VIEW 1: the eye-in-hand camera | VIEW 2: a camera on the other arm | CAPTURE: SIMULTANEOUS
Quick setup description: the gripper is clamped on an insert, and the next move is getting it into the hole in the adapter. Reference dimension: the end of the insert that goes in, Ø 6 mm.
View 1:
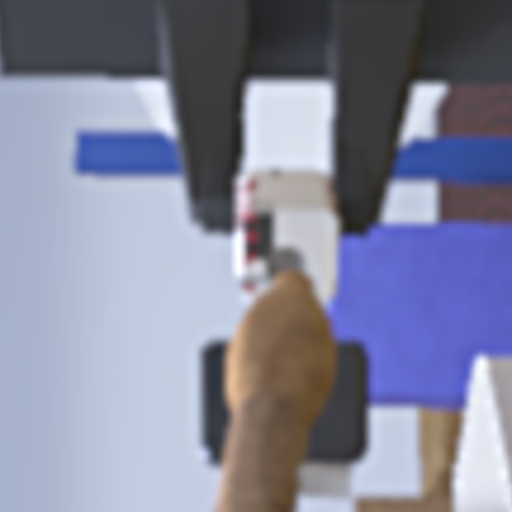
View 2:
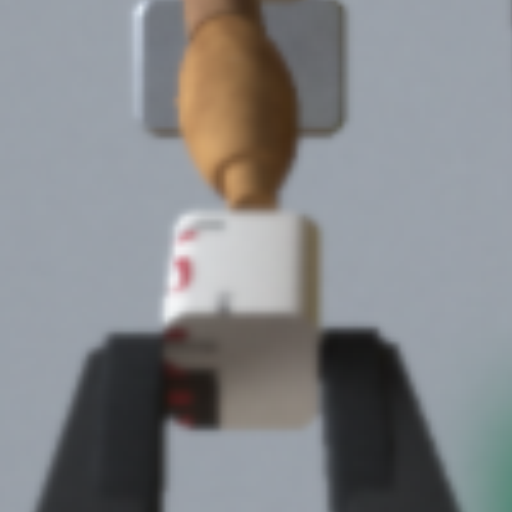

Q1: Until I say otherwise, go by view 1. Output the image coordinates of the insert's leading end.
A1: [295, 285]

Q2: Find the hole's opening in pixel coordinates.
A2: [284, 265]

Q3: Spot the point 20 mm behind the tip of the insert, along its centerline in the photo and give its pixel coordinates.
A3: [280, 370]

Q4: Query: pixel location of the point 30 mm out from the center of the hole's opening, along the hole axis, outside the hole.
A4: [295, 360]

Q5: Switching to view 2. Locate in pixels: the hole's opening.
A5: [242, 261]

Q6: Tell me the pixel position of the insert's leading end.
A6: [255, 209]

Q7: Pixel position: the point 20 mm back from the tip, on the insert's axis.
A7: [236, 96]

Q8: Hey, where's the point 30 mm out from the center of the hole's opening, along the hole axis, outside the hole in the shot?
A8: [253, 108]

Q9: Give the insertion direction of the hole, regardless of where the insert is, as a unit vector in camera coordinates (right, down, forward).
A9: [-0.01, 0.61, -0.79]

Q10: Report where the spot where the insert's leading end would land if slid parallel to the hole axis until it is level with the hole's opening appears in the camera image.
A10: [249, 286]

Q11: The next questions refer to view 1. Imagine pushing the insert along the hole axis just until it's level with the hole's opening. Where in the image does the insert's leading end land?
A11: [290, 244]

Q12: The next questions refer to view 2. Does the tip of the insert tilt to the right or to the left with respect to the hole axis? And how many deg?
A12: 9 degrees right

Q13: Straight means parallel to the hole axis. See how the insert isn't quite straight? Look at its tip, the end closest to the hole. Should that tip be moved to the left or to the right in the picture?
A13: Left

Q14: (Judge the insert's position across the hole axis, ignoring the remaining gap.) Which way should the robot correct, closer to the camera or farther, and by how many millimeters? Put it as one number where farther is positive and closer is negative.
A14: -3.4 mm

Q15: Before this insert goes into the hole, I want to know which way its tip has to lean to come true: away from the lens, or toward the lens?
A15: Toward the lens
